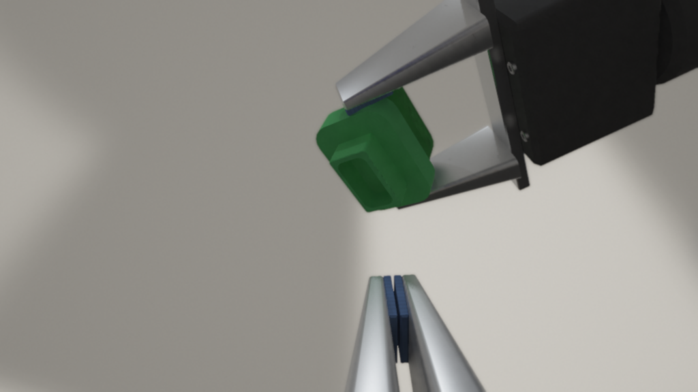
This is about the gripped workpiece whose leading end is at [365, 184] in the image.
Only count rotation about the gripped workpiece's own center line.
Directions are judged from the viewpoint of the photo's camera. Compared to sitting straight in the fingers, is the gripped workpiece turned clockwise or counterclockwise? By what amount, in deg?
counterclockwise, 12.1°
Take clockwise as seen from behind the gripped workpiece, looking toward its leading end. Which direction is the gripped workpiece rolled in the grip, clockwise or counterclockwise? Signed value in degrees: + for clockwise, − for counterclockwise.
12.1
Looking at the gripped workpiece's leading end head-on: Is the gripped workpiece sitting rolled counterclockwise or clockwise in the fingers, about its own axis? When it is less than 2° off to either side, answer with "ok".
counterclockwise
